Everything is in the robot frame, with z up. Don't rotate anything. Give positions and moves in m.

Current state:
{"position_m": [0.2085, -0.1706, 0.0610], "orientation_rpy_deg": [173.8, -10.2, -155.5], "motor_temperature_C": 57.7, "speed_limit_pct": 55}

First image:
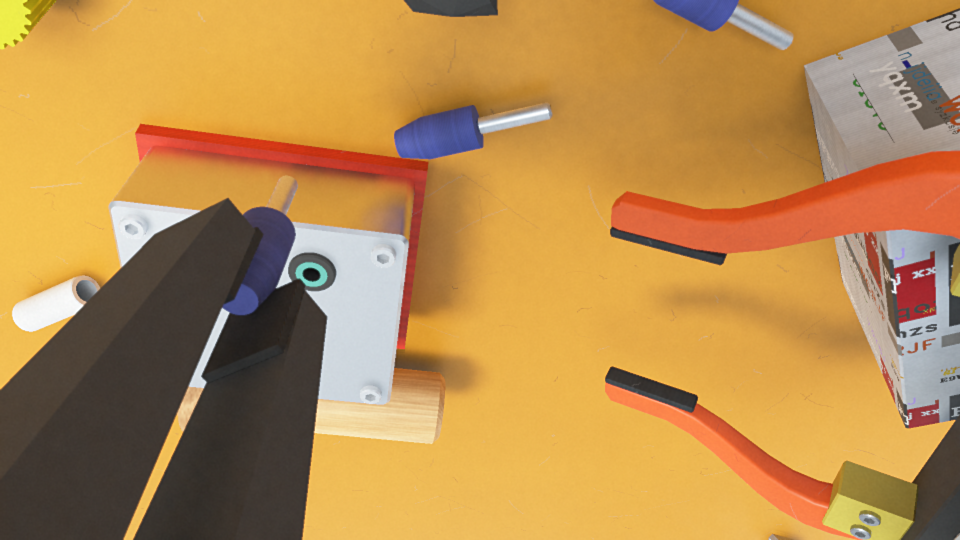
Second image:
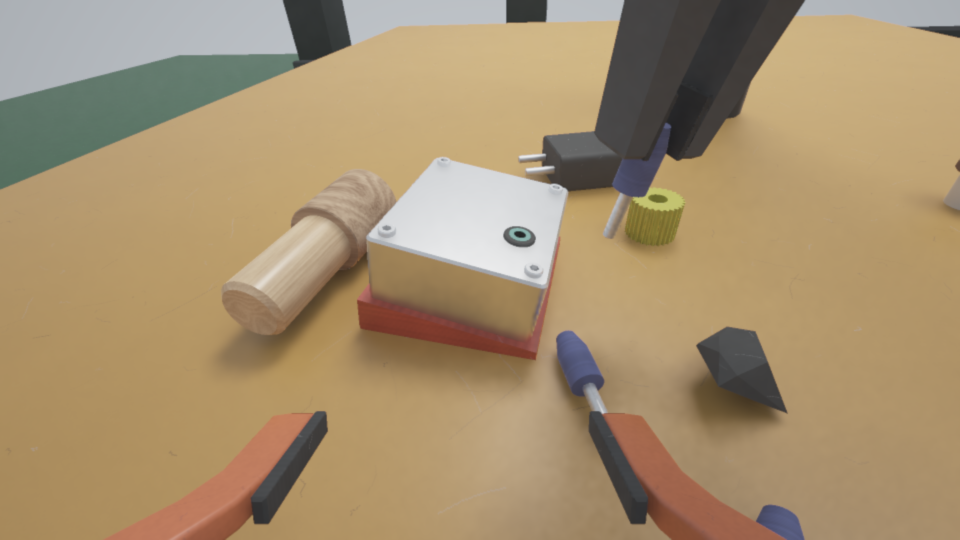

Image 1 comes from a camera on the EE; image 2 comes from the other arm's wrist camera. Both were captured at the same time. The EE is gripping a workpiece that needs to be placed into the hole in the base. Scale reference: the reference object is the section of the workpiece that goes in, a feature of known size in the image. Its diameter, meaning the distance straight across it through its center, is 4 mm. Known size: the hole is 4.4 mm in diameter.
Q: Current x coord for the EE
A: 0.2085

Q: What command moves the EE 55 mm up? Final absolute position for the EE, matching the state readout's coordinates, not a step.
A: [0.2085, -0.1706, 0.1160]
